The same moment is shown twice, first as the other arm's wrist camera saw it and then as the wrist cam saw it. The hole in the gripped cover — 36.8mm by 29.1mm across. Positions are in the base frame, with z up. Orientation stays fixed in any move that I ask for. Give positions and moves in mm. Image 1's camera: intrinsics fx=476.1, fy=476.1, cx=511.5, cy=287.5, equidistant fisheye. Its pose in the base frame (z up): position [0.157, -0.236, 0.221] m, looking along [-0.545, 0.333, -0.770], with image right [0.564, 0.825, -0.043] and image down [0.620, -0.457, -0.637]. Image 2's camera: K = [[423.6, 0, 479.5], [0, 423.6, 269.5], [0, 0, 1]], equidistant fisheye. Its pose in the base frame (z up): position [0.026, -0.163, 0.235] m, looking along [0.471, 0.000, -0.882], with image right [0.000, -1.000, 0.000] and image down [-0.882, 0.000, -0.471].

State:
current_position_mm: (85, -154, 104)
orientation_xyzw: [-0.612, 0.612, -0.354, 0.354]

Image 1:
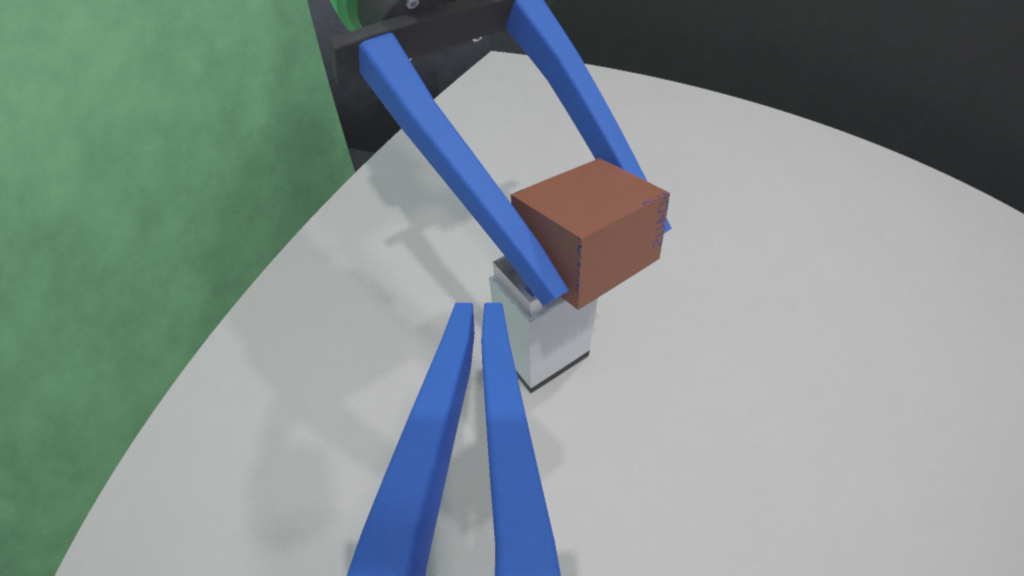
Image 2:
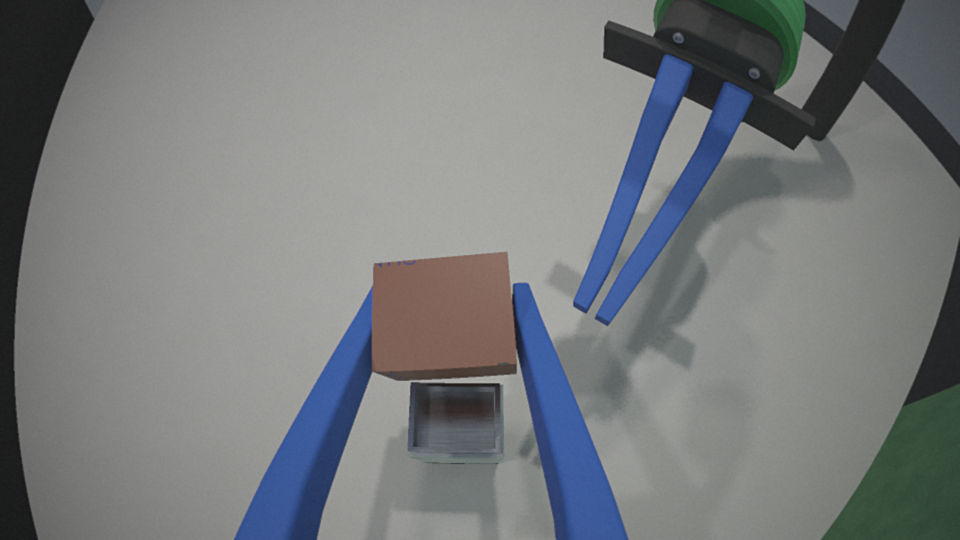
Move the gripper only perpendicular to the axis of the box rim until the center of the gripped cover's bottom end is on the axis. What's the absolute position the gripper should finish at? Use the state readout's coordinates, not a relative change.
(59, -153, 104)
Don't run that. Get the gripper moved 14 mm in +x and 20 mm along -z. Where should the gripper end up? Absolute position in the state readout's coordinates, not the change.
(99, -154, 84)
